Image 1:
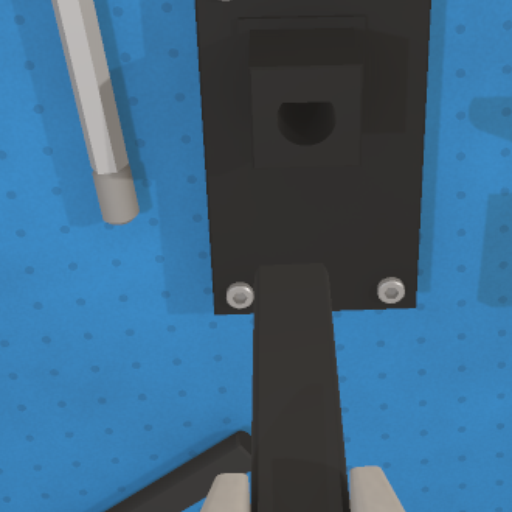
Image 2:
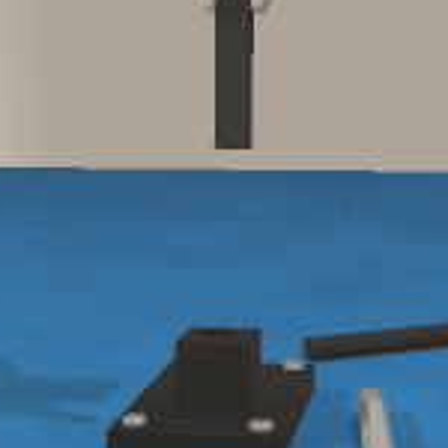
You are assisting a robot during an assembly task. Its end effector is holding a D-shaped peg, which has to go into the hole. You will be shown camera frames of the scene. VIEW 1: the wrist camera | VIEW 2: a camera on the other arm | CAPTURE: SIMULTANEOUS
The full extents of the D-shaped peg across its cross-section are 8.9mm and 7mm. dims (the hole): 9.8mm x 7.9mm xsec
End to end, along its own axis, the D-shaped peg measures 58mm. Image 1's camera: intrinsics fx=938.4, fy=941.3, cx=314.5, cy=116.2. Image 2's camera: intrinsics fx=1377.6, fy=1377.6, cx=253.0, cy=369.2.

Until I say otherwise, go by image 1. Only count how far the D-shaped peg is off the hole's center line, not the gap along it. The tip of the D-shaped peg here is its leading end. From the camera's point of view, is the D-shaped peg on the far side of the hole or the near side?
The near side

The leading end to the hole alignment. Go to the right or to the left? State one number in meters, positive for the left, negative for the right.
-0.0036

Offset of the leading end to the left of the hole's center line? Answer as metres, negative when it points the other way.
+0.0036

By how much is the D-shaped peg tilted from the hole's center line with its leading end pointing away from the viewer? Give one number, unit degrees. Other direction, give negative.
-4

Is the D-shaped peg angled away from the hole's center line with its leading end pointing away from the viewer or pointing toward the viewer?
toward

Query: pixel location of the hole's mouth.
[306, 118]

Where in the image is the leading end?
[291, 278]

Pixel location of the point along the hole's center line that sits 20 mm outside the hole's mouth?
[312, 178]

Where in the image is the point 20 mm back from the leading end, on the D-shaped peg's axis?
[296, 404]

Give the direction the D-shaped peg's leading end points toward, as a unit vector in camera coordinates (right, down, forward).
[-0.05, -0.48, 0.87]

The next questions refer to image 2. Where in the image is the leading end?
[232, 149]

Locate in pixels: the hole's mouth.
[218, 334]

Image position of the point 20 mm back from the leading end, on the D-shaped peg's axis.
[234, 63]

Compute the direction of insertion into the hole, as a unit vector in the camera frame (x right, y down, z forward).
[0.00, 0.97, 0.22]

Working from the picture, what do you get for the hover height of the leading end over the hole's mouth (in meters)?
0.0450

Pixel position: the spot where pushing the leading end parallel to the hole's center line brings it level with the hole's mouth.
[232, 335]

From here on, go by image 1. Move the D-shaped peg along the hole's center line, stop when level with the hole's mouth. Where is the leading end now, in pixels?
[284, 116]
